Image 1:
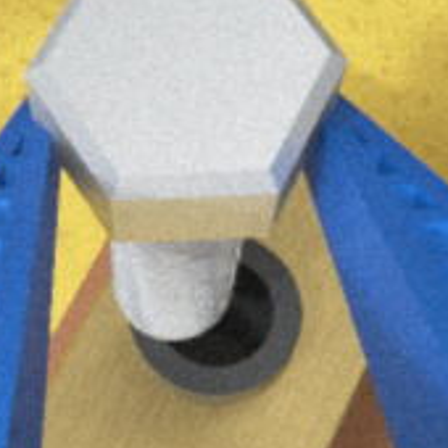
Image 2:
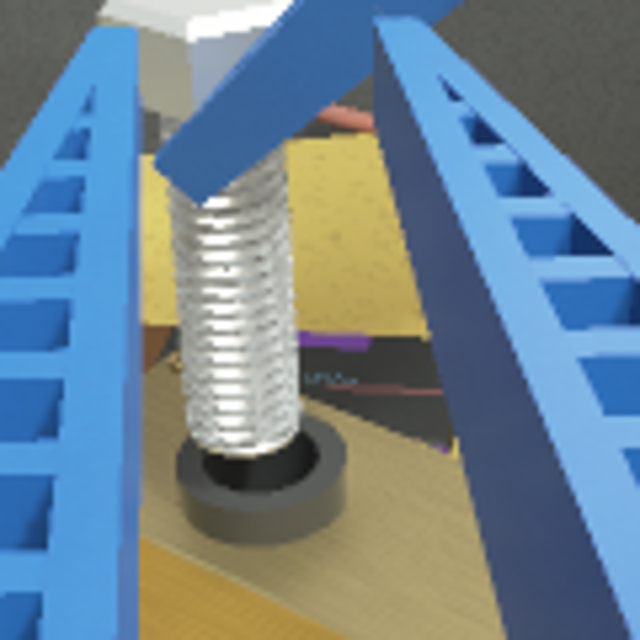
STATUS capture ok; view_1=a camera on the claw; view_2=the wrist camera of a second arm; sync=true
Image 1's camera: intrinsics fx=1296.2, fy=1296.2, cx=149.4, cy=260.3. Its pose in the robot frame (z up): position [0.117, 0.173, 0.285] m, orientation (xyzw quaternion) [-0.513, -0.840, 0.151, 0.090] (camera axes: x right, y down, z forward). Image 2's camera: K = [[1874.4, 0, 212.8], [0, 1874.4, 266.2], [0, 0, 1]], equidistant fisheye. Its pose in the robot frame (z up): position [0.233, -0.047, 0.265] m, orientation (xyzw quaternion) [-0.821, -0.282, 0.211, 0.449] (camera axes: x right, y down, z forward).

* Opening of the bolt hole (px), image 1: [215, 310]
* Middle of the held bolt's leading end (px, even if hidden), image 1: [172, 286]
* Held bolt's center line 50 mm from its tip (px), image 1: [179, 172]
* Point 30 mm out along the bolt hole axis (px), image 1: [224, 251]
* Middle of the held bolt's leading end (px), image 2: [244, 425]
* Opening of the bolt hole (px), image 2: [261, 457]
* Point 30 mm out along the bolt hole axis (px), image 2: [247, 316]
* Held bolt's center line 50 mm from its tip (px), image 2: [225, 167]
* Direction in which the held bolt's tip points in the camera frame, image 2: [0.07, 0.86, 0.51]
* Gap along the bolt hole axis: 13 mm
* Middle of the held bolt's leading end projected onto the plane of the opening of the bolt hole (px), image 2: [250, 484]
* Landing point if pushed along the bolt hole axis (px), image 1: [171, 310]
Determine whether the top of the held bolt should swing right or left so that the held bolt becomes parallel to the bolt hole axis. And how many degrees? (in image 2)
Left, 1°
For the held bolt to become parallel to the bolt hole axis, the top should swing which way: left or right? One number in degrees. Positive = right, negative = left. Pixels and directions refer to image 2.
-1
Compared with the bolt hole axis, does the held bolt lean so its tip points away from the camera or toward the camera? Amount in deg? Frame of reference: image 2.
0°
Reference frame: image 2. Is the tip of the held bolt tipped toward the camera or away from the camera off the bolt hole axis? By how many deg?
0°
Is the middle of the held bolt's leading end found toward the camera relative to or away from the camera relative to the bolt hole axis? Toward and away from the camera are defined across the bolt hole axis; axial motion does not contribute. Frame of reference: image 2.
Toward
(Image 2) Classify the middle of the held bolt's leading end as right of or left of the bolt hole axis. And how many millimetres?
Left, 2 mm
